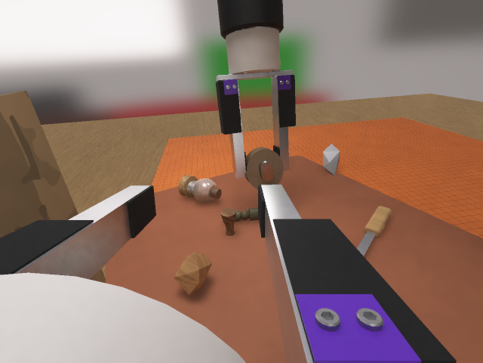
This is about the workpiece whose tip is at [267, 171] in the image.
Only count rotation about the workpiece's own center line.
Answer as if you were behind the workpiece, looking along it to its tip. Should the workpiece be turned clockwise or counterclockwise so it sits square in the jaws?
counterclockwise
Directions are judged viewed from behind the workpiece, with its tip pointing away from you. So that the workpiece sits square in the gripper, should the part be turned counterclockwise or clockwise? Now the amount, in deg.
7° counterclockwise
